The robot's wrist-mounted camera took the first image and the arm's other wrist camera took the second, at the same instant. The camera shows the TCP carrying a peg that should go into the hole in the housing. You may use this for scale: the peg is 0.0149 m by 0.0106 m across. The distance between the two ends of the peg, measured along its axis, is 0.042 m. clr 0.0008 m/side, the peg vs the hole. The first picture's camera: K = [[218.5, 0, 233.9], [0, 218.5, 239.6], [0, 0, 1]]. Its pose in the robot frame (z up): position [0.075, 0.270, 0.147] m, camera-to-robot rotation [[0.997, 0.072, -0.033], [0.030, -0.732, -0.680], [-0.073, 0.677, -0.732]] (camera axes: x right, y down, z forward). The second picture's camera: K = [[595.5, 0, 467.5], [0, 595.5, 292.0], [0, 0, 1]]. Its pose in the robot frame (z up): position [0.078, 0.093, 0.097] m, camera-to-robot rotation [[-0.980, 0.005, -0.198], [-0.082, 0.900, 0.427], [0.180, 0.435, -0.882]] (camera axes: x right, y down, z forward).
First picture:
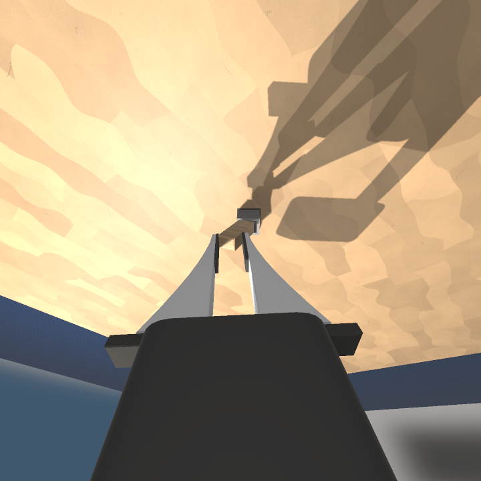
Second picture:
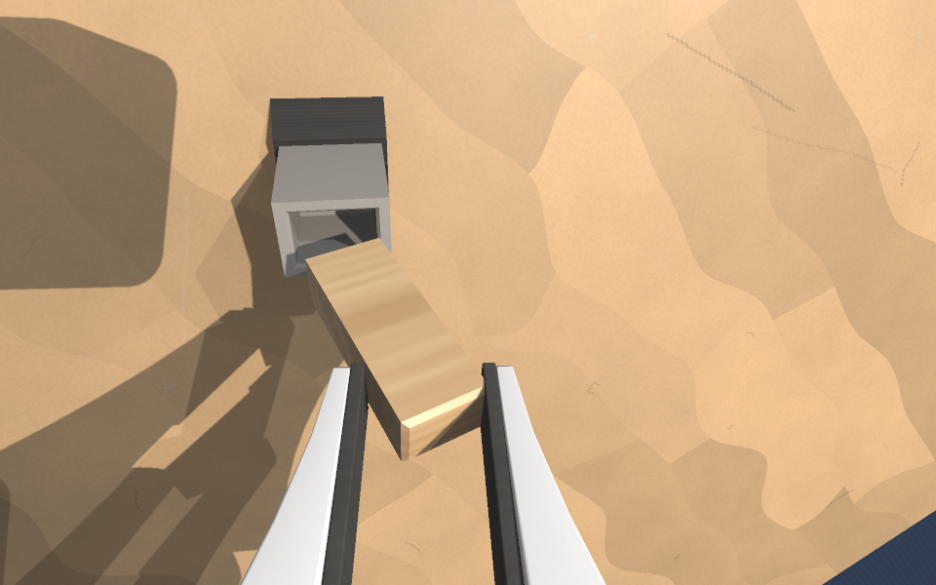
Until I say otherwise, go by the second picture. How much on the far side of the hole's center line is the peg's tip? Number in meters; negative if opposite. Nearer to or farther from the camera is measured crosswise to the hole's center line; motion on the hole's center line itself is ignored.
0.003
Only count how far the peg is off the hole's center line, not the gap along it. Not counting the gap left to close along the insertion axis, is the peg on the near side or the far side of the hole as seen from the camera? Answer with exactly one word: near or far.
far
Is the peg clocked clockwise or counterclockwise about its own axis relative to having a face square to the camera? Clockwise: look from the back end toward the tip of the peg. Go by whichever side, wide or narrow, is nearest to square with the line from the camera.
Clockwise
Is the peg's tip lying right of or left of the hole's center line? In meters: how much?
0.001 m right
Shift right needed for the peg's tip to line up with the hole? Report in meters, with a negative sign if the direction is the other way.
-0.001
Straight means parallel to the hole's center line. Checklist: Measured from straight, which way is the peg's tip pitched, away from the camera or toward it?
The tip is pitched 2.8° toward the camera.
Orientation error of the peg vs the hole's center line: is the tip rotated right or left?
Left
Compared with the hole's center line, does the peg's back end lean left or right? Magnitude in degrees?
21.1 degrees right
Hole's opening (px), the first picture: (248, 226)
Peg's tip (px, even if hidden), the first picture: (246, 225)
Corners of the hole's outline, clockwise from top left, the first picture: (239, 221), (256, 221), (256, 232), (239, 232)
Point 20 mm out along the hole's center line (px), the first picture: (247, 236)
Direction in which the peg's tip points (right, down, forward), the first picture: [0.43, -0.38, 0.82]
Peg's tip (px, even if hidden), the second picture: (343, 266)
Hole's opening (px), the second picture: (335, 238)
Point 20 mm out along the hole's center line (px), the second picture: (336, 304)
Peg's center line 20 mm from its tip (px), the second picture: (386, 333)
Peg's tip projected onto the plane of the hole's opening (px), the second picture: (343, 252)
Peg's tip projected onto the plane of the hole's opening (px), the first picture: (246, 223)
